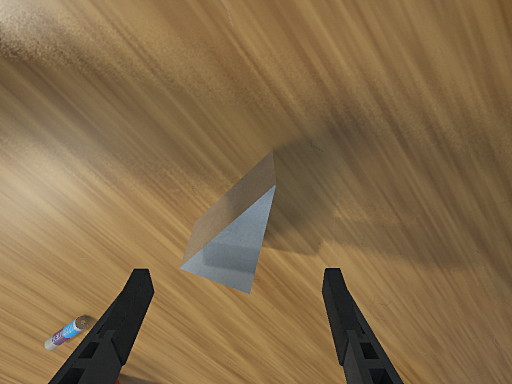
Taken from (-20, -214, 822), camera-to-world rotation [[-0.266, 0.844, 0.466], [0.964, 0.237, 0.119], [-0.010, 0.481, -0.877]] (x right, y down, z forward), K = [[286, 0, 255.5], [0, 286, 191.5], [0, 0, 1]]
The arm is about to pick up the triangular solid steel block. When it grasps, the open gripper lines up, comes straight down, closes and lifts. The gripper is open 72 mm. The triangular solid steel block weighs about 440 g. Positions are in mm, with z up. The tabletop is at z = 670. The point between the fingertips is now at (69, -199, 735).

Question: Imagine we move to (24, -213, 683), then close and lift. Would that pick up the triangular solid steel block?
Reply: No.

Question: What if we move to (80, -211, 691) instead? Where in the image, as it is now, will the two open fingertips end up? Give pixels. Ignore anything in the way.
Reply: (152, 232) and (279, 231)

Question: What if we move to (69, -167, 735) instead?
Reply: (225, 295) and (391, 294)

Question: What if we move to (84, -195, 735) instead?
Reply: (156, 305) and (317, 305)

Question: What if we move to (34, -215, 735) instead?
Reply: (115, 203) and (316, 202)

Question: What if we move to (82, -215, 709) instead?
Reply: (134, 253) and (274, 252)

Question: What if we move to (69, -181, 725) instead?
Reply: (198, 272) and (355, 271)

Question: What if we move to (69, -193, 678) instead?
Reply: (192, 211) and (313, 211)

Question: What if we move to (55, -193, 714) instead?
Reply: (182, 228) and (338, 227)
